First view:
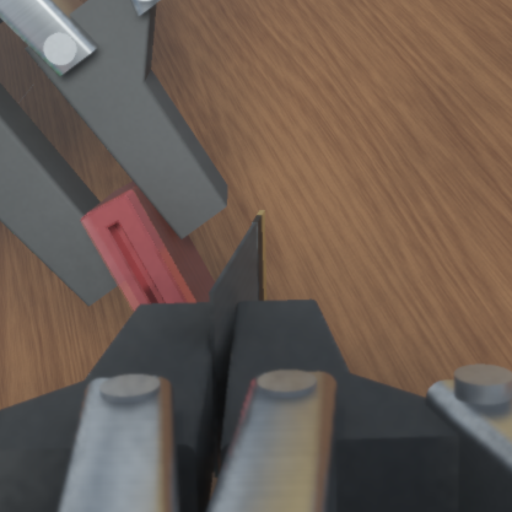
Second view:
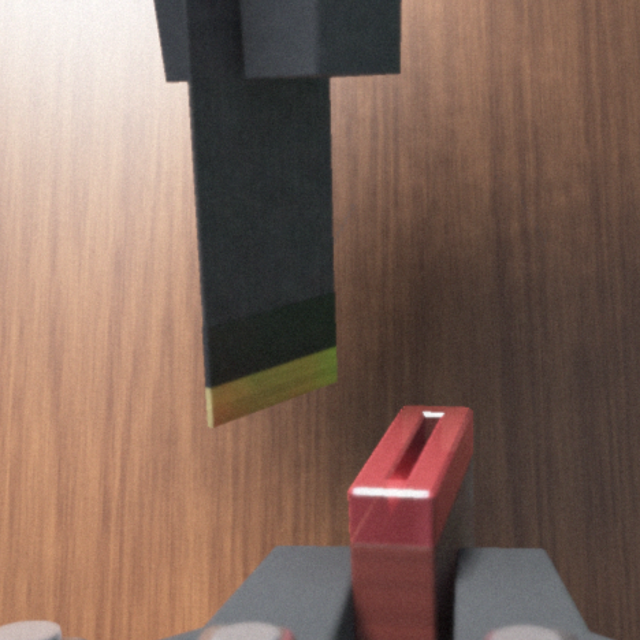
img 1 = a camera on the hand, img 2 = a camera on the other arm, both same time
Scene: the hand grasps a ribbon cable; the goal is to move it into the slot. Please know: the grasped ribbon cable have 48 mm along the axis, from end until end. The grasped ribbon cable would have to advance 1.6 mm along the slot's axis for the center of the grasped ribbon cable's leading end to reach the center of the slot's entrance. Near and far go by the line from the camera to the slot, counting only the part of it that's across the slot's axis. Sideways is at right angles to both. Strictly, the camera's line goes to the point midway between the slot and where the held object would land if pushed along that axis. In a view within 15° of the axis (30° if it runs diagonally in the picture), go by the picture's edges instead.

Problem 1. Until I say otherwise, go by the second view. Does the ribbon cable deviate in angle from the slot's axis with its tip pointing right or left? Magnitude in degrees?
Left, 1 deg

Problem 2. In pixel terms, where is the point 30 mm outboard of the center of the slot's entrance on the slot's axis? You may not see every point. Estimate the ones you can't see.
(409, 121)

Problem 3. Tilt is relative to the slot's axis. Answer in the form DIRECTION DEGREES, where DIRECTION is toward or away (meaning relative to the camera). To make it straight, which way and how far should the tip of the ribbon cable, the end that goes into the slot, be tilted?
toward 3

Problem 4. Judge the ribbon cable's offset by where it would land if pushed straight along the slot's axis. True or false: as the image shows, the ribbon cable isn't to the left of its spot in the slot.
False

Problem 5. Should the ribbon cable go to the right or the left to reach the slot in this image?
The right

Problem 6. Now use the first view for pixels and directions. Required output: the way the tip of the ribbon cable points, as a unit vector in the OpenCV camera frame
[0.06, -0.11, 0.99]

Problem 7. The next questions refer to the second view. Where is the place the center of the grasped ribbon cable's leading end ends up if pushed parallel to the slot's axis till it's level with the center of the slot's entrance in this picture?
(277, 417)

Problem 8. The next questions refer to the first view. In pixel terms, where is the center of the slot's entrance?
(145, 282)

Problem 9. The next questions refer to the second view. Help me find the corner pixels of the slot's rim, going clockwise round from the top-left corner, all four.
(425, 413), (441, 413), (406, 479), (387, 478)

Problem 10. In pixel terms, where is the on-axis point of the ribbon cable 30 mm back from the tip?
(264, 101)

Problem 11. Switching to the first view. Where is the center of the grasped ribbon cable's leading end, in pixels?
(263, 272)

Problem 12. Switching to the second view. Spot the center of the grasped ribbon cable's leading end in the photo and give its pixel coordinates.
(276, 402)

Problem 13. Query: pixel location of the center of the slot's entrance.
(416, 443)

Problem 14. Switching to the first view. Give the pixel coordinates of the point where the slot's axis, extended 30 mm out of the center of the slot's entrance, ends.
(101, 349)

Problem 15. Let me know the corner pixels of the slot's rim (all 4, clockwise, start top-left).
(107, 228), (117, 222), (182, 336), (172, 342)

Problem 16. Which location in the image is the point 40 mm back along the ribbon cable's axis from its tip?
(224, 360)

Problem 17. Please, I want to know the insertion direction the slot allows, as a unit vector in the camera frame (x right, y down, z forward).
[0.01, -0.13, 0.99]

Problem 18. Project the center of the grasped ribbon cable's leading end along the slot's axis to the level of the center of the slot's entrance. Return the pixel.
(264, 270)

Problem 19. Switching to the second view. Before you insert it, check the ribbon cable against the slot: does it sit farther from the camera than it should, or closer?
Farther

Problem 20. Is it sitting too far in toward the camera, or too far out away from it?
Too far out away from it

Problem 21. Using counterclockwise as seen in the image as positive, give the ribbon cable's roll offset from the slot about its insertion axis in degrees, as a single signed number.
-27

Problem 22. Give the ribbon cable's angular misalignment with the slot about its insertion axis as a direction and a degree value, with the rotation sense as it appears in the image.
clockwise 27 deg
